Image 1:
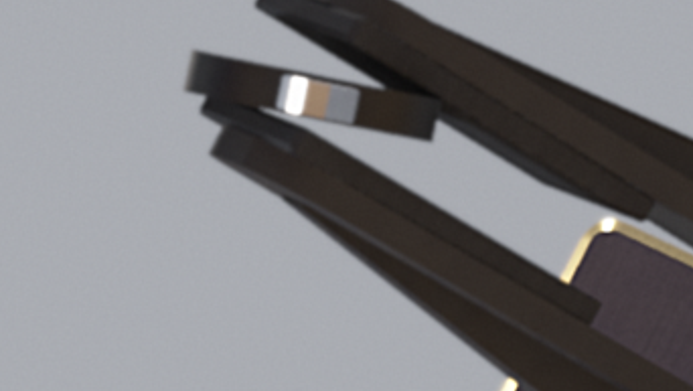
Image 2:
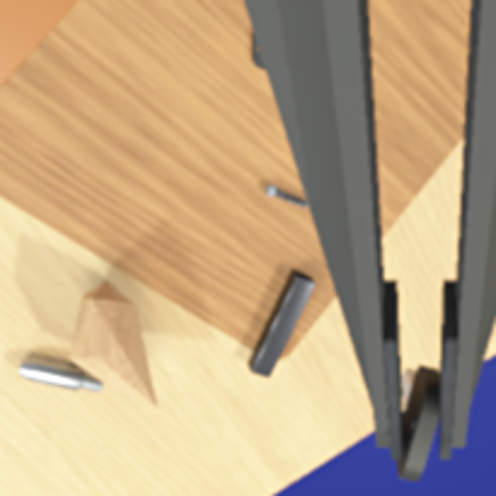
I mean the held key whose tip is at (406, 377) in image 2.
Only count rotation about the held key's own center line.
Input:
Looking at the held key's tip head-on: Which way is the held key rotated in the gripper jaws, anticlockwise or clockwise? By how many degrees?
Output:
Anticlockwise, 16°
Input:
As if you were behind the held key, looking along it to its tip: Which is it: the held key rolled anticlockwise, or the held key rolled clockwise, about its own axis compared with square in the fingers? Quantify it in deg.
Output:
Clockwise, 16°
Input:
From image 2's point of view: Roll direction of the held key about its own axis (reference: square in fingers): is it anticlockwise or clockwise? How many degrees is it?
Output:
Clockwise, 16°
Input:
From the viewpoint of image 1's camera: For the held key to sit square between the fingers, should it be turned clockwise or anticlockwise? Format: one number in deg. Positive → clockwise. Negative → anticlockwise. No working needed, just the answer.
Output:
+16
